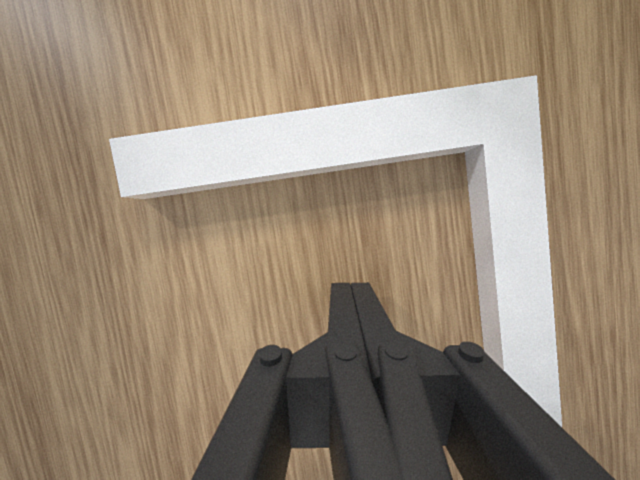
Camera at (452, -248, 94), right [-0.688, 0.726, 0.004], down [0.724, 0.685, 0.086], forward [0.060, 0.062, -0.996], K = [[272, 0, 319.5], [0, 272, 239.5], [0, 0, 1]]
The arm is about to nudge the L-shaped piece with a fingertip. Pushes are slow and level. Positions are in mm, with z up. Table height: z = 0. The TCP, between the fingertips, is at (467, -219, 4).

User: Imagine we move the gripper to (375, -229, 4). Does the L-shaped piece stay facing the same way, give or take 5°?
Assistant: Yes

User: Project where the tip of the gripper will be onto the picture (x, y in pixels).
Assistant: (528, 81)

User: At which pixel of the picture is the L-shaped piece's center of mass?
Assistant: (416, 223)
